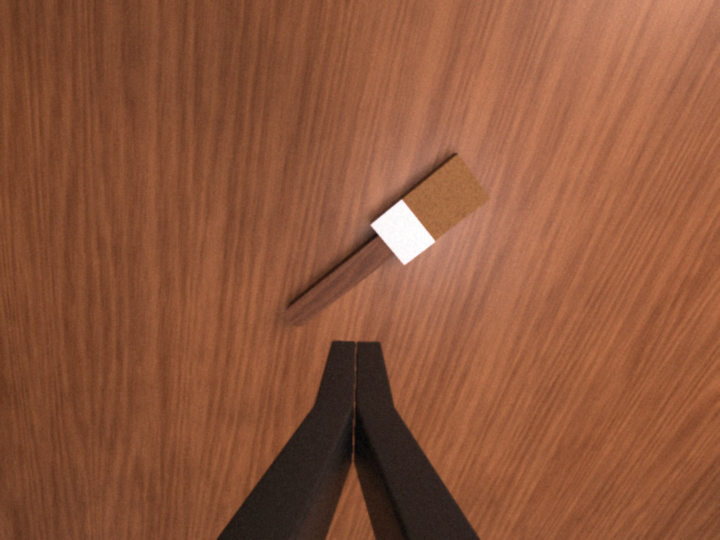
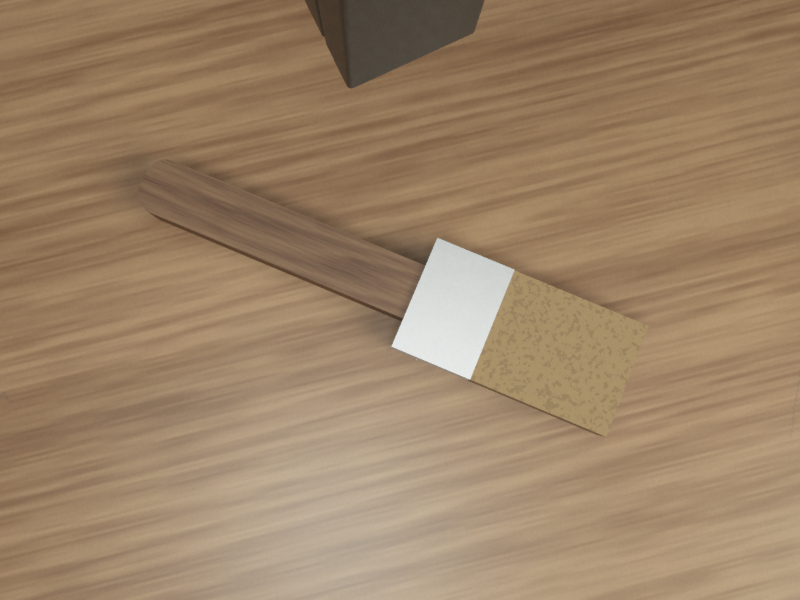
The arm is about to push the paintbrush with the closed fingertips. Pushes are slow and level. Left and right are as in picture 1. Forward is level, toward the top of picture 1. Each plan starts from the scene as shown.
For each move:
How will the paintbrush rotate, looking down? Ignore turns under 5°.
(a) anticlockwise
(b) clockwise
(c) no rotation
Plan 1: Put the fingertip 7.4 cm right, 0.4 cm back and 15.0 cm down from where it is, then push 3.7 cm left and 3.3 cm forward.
a
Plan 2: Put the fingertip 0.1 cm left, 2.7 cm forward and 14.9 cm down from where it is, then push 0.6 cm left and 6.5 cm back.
a
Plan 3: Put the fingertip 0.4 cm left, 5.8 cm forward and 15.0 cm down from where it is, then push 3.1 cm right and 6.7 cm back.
b
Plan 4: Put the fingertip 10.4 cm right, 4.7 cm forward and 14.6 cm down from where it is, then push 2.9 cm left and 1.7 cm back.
c
